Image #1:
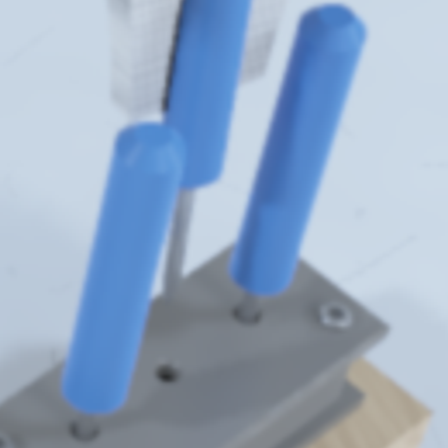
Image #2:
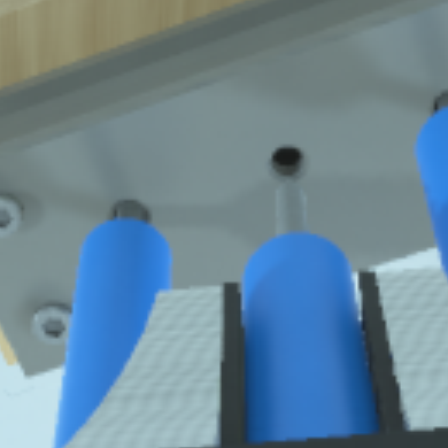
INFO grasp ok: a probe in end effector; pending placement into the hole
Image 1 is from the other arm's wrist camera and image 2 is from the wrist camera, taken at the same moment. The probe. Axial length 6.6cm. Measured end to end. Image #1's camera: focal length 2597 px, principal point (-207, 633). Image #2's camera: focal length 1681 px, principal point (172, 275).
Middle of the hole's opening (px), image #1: (167, 371)
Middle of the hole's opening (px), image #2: (287, 163)
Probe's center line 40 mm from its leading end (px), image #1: (208, 44)
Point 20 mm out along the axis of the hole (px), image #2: (296, 271)
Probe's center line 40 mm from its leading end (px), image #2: (308, 393)
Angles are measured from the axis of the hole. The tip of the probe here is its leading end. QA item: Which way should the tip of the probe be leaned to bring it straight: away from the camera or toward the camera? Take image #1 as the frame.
The tip should be leaned 5° away from the camera.
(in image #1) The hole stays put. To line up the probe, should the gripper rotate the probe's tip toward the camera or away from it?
Rotate the tip 5° away from the camera.
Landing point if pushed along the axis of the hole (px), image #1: (154, 354)
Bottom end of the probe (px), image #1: (167, 305)
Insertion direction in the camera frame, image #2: [0.02, -0.50, 0.87]
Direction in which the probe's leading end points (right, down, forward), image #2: [0.03, -0.40, 0.92]
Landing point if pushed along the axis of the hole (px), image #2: (284, 133)
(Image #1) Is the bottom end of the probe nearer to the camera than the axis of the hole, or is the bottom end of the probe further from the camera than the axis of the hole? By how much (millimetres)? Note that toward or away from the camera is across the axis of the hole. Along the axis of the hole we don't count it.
Further, 2 mm
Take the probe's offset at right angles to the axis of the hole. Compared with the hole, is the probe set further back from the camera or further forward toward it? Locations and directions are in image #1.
Further back
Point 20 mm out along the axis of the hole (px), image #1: (195, 264)
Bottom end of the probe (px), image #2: (288, 180)
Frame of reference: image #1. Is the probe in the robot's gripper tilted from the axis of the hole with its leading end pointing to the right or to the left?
Right
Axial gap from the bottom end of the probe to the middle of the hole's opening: 10 mm
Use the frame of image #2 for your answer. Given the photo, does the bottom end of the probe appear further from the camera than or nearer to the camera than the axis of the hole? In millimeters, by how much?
Nearer, 3 mm
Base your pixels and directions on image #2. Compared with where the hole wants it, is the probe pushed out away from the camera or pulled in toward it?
Pulled in
